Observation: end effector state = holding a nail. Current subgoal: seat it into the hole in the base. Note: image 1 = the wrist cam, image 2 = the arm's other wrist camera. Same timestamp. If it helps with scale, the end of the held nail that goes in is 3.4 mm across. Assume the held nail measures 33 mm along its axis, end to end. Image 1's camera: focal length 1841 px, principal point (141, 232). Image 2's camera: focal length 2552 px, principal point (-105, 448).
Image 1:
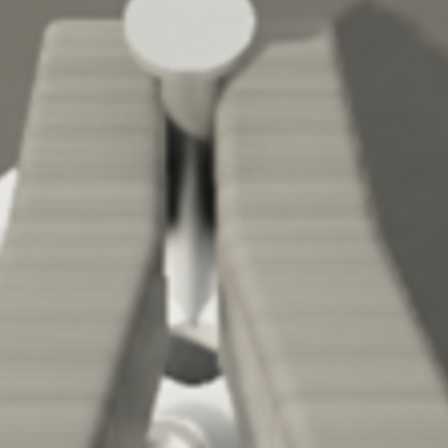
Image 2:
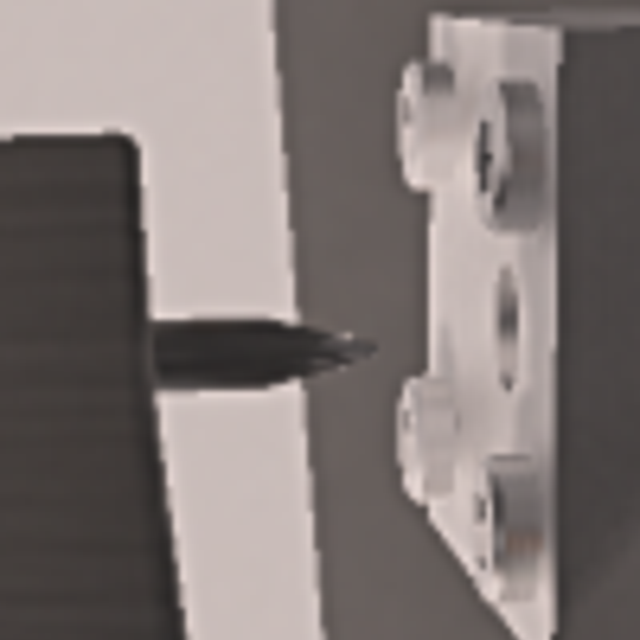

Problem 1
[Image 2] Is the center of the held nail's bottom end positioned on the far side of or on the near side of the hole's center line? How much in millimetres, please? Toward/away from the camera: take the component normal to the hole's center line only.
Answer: 1 mm to the near side

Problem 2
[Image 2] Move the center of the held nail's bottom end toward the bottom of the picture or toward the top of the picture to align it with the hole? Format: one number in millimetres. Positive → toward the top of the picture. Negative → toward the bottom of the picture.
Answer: 1

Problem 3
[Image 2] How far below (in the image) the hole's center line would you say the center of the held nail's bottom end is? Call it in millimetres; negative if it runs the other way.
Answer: 1
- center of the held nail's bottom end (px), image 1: (193, 324)
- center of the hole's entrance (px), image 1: (193, 353)
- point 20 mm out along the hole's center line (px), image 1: (191, 199)
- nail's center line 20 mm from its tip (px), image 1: (191, 158)
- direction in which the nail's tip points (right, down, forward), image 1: [0.03, 0.57, 0.82]
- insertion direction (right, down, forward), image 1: [0.03, 0.57, 0.82]
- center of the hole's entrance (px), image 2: (506, 326)
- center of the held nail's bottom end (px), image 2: (375, 350)
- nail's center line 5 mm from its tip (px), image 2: (265, 353)
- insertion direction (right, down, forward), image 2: [1.00, -0.03, -0.06]
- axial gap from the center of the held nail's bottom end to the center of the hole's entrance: 6 mm
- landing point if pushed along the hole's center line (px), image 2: (510, 346)
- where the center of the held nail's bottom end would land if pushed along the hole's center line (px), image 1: (194, 366)

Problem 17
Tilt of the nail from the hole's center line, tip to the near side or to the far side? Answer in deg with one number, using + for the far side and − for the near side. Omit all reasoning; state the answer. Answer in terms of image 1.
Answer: 0
